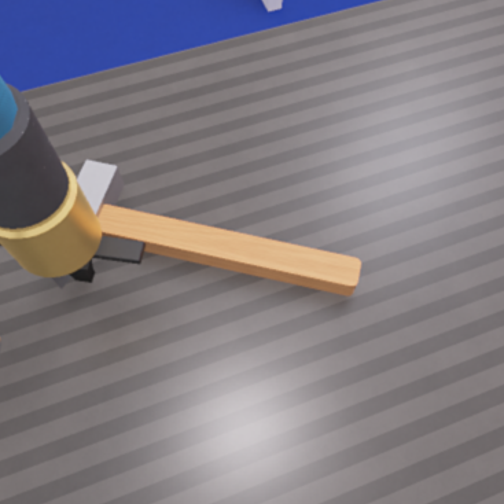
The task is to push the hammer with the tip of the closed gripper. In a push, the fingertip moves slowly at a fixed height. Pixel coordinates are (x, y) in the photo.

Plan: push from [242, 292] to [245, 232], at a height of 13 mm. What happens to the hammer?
It slides, and turns counterclockwise by about 15° (seen from above).
